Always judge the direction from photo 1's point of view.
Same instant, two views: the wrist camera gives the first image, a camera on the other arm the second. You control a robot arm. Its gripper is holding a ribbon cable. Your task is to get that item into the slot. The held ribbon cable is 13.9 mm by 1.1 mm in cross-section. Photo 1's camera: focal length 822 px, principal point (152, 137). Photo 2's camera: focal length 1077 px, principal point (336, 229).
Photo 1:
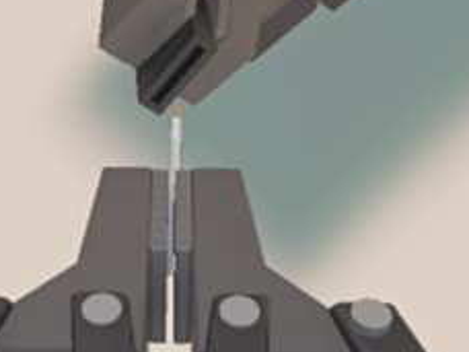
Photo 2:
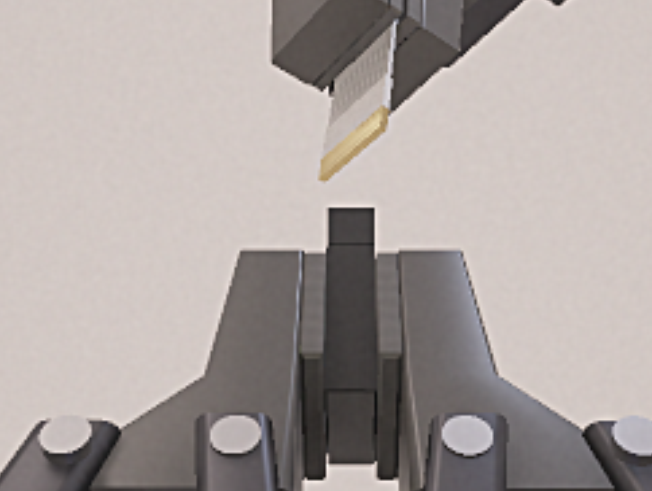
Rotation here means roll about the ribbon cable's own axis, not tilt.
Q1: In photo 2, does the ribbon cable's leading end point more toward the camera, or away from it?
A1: toward
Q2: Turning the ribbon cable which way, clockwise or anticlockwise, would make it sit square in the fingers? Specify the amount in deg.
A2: 0°
